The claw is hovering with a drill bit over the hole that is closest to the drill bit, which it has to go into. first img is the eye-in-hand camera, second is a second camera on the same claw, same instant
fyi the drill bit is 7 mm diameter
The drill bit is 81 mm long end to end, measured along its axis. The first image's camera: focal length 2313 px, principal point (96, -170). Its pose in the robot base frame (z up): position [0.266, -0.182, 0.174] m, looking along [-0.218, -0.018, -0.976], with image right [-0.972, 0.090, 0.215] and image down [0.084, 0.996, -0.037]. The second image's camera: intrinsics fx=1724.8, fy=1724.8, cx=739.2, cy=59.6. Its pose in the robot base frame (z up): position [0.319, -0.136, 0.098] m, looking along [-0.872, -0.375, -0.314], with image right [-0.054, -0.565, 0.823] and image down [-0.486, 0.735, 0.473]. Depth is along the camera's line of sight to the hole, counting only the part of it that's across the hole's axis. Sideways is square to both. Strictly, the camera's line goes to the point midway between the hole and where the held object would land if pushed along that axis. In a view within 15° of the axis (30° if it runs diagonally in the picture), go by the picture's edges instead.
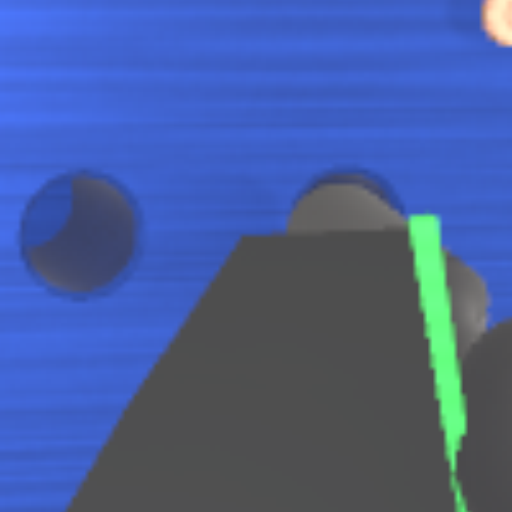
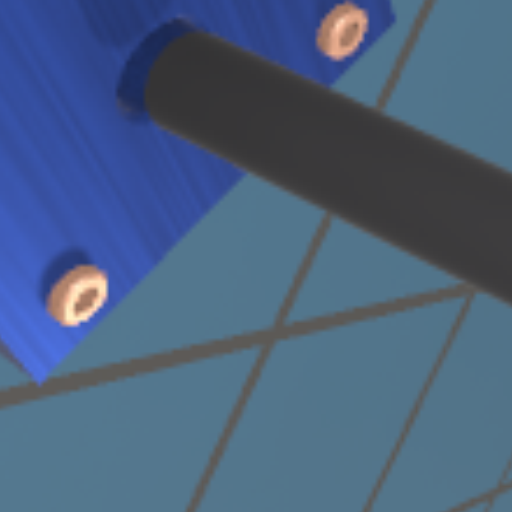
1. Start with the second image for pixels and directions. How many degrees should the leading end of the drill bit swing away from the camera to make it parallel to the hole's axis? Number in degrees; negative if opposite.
-11
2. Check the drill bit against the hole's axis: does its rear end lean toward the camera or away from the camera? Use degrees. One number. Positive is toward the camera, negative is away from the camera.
11
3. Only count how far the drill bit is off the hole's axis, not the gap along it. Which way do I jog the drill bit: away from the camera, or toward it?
away
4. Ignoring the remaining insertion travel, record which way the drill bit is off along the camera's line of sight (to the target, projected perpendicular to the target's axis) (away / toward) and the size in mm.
Toward, 1 mm
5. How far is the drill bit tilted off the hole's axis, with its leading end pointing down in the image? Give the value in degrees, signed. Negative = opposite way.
5
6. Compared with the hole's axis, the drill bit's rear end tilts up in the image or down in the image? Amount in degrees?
up, 5°
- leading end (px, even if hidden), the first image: (339, 237)
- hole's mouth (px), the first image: (346, 229)
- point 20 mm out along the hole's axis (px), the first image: (460, 276)
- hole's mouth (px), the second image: (164, 70)
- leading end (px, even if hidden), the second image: (181, 77)
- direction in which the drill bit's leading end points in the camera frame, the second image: [-0.82, -0.32, 0.47]
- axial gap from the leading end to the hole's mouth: 2 mm
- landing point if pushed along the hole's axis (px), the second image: (157, 62)
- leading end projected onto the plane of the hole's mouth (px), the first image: (328, 233)
